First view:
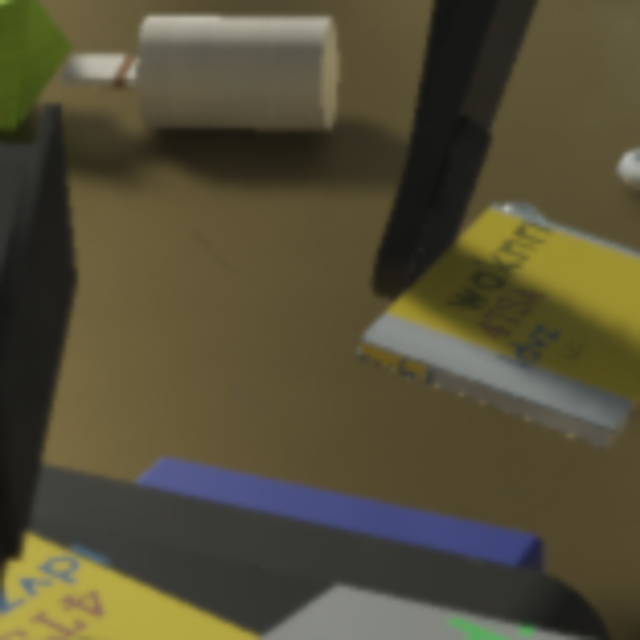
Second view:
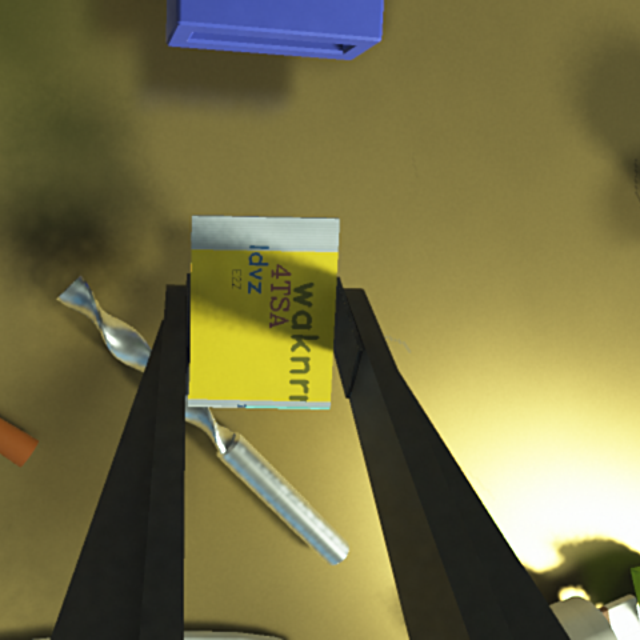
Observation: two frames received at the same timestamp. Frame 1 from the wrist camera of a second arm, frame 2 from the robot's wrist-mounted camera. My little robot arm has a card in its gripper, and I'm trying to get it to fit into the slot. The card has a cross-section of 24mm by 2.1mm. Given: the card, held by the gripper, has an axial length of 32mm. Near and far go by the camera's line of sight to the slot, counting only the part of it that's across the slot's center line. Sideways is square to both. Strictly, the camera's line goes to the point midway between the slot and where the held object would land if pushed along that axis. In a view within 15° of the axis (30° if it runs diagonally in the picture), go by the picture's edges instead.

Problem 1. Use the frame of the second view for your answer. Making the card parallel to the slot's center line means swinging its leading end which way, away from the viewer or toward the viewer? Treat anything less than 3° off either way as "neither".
neither

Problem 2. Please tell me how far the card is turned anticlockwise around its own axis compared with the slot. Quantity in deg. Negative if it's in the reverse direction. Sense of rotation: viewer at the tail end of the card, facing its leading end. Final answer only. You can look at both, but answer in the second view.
10

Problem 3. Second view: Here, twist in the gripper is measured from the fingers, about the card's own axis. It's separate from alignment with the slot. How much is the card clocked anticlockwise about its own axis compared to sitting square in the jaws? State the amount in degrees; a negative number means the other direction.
0

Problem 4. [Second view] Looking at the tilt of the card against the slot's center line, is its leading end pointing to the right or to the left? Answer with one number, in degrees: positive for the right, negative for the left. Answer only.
0

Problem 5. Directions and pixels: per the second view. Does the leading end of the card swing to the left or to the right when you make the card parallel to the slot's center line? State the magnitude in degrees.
0°
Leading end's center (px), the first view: (482, 394)
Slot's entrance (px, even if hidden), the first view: (348, 552)
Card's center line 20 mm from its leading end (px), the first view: (562, 299)
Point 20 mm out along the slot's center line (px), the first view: (448, 434)
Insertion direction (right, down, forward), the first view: [-0.40, 0.40, -0.82]
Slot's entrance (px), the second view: (271, 43)
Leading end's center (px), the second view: (265, 216)
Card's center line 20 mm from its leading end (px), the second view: (260, 337)
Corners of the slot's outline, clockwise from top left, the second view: (194, 33), (352, 46), (342, 53), (189, 41)
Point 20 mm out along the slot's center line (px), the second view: (267, 171)
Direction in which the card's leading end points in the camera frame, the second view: [0.02, -0.99, -0.12]
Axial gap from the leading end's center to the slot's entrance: 27.3 mm
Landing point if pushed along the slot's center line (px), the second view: (271, 43)
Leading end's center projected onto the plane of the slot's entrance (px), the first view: (350, 550)
